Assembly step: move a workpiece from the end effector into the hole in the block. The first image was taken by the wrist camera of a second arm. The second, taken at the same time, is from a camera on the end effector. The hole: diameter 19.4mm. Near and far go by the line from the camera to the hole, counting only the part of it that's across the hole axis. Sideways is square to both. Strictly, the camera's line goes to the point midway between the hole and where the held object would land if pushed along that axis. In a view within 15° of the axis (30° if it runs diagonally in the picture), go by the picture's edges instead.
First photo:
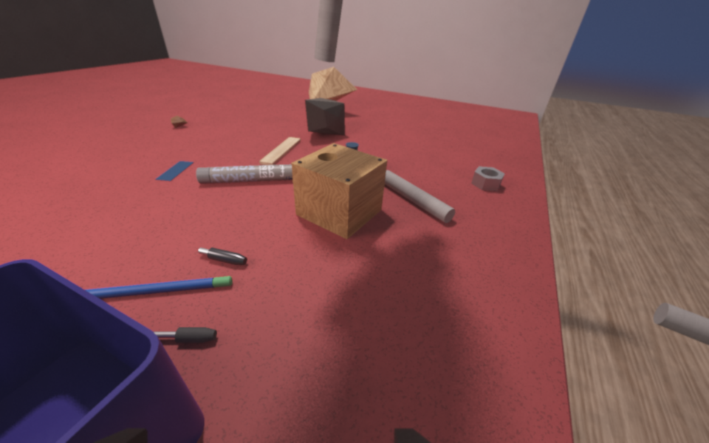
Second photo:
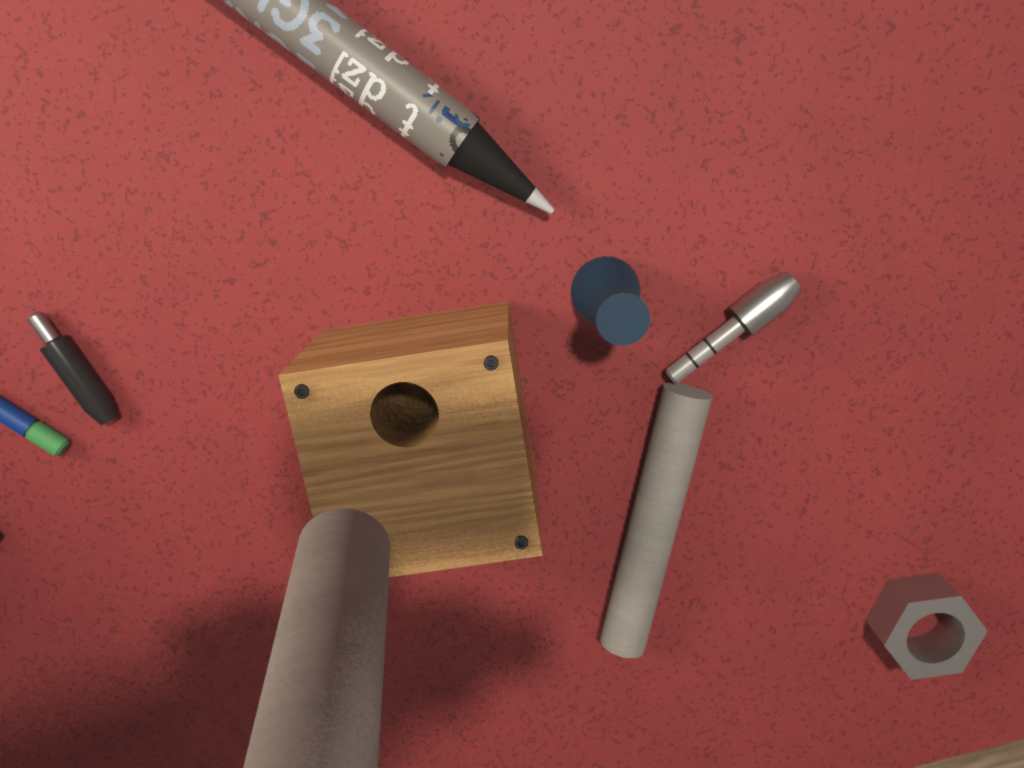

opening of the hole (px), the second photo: (404, 415)
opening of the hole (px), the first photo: (327, 156)
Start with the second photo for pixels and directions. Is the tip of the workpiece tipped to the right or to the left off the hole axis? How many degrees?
8 degrees left
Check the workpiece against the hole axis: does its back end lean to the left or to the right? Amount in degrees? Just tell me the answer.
8 degrees right
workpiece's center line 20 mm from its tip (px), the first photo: (327, 31)
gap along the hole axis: 84 mm
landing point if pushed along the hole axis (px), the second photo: (401, 408)
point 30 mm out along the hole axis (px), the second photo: (389, 453)
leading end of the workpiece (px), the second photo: (344, 548)
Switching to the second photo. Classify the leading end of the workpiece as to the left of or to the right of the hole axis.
left
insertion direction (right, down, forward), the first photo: [-0.04, 0.81, 0.59]
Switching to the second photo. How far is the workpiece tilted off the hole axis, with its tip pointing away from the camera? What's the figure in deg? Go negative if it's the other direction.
-3
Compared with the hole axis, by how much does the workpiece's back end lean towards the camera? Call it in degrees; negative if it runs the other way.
-3
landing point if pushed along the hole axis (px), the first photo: (325, 156)
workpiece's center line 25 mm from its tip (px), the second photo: (331, 635)
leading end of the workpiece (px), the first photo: (324, 59)
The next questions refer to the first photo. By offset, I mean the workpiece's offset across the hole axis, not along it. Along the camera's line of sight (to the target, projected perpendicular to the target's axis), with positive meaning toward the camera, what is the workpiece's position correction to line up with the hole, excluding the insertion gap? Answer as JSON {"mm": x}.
{"mm": 1}
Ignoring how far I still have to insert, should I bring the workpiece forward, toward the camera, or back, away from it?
I should bring it forward.
